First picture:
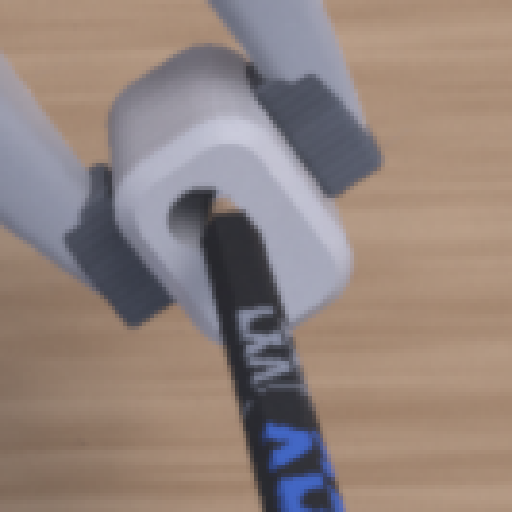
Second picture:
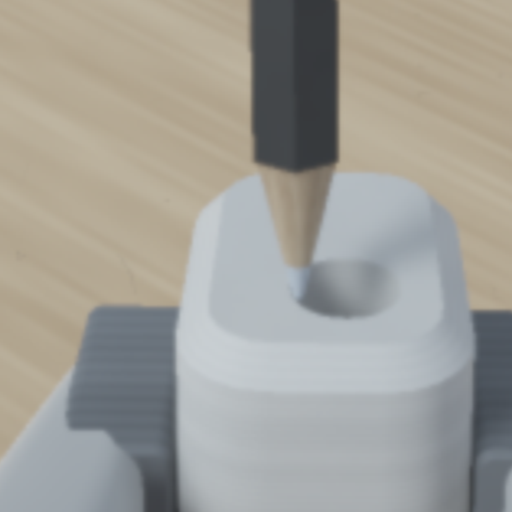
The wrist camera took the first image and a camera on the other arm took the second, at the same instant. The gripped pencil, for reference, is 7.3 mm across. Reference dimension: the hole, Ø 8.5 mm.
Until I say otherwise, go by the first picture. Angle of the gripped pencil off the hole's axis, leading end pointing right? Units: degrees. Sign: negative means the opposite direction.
-1

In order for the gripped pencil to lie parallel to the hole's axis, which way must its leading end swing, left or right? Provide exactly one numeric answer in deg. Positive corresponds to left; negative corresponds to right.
-1

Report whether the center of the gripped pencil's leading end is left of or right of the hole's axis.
Right

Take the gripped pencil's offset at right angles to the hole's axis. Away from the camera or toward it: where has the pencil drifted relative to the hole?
Toward it
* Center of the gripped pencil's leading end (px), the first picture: [219, 194]
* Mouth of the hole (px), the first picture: [202, 218]
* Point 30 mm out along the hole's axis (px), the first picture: [226, 340]
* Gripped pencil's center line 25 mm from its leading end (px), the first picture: [244, 290]
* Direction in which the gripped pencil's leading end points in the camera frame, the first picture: [-0.21, -0.36, 0.91]
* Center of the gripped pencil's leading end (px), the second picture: [298, 296]
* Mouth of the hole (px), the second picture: [345, 287]
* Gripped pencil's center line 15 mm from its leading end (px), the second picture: [296, 108]
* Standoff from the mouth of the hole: 0.2 mm
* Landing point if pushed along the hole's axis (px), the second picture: [298, 298]
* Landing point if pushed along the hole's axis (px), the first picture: [218, 193]

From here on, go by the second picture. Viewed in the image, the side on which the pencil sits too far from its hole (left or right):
Left
